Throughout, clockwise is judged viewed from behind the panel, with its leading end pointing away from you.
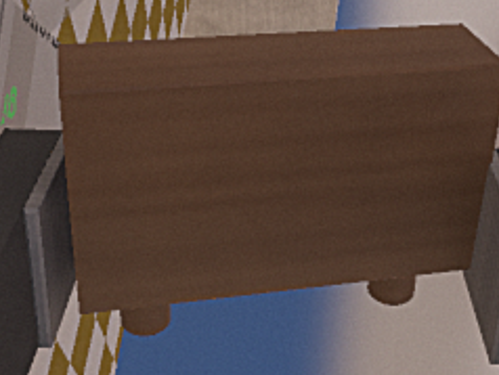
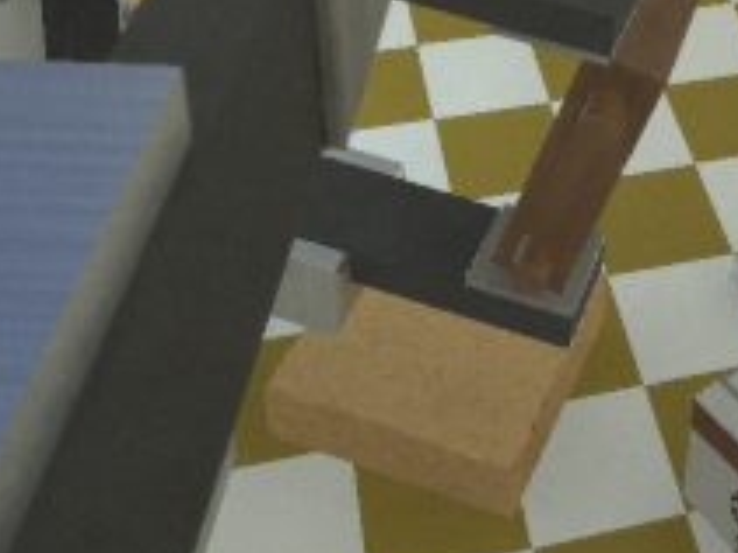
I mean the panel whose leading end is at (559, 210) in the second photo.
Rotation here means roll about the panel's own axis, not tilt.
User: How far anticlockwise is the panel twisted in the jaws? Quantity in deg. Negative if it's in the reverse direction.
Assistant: 13.6
